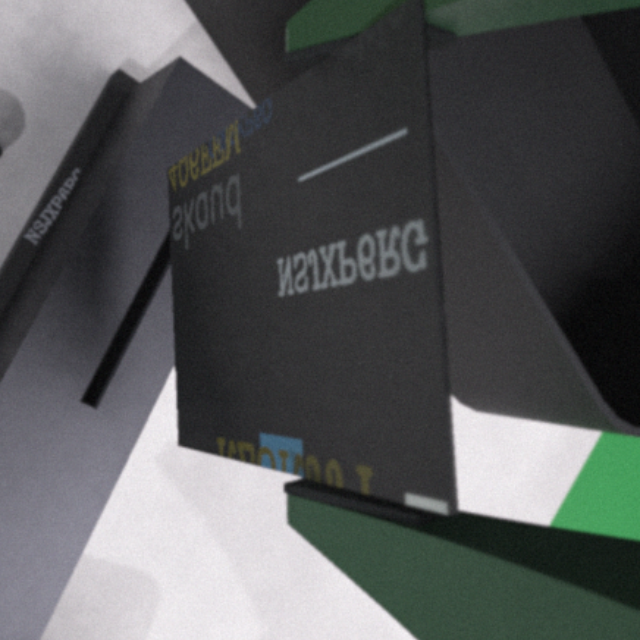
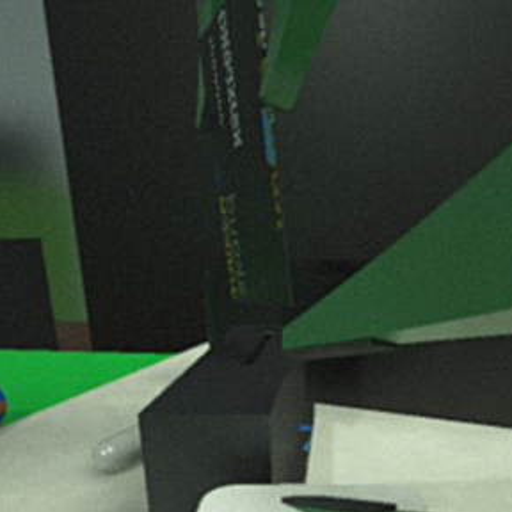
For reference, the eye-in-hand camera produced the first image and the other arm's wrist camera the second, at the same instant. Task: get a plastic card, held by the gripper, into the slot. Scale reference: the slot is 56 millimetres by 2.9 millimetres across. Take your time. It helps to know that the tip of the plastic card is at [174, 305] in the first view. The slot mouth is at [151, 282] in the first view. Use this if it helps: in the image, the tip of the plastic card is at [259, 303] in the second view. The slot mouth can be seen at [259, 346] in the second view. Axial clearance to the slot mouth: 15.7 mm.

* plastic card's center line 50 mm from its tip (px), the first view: [286, 280]
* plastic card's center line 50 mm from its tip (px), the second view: [239, 140]
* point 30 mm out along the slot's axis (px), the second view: [256, 258]
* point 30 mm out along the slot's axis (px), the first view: [210, 278]
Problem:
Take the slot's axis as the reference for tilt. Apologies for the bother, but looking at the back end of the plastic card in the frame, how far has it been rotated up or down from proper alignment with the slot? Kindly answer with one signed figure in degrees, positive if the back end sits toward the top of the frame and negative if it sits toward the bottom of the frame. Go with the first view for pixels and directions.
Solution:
+4°
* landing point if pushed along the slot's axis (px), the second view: [261, 349]
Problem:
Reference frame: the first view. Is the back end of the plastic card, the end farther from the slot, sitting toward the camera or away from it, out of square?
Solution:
Toward the camera
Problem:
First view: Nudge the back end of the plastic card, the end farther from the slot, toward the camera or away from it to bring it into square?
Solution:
Away from it
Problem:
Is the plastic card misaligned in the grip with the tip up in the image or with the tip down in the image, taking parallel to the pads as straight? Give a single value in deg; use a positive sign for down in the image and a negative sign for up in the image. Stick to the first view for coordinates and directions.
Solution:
6
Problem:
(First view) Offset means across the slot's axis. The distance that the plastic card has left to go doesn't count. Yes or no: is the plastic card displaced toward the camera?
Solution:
Yes
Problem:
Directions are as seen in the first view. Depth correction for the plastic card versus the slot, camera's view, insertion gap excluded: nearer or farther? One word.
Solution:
farther
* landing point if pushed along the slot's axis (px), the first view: [146, 305]
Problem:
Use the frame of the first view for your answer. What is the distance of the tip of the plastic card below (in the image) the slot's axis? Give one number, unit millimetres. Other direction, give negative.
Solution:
4.9
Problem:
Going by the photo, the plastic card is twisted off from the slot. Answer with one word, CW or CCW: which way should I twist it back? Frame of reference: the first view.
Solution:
CW
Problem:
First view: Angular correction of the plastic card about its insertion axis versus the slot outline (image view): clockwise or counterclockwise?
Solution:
clockwise
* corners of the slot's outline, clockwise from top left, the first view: [203, 167], [213, 175], [95, 406], [83, 400]
